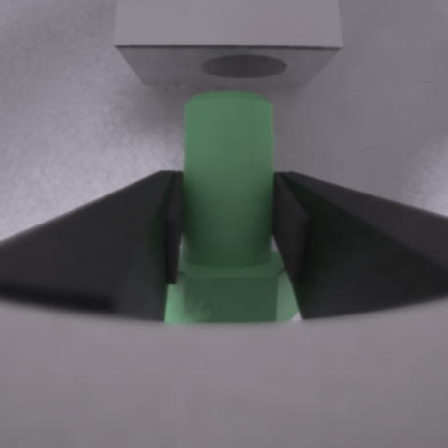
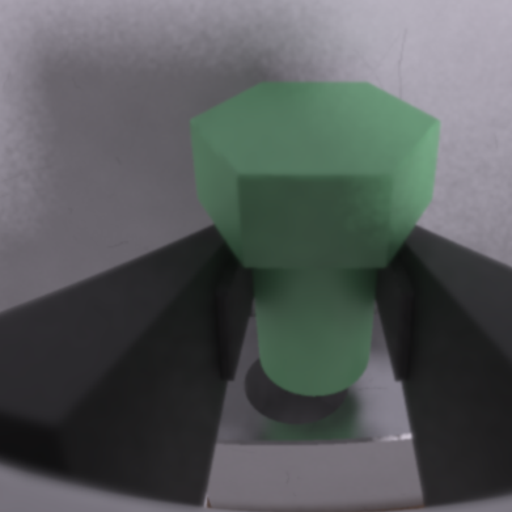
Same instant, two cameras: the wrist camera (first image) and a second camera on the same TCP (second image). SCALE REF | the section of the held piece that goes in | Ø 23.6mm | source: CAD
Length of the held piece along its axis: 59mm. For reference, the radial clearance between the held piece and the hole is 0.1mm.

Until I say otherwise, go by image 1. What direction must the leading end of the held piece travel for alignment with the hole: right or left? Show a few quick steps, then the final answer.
Leading end at (228, 98), hole at (243, 67)
Gap along the axis ≈ 8.6 mm
Pushed straight in, it lands at (228, 68)
Its miss has a component of 15.2 px left
Scale that way ≈ 3.65 px/mm
Offset = 15.2 / 3.65 = 4.2 mm
So: right
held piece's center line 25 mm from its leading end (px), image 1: (227, 192)
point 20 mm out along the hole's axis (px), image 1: (244, 141)
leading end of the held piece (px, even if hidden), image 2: (314, 359)
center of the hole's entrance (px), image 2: (296, 383)
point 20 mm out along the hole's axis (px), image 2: (294, 326)
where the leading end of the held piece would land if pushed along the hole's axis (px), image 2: (314, 381)
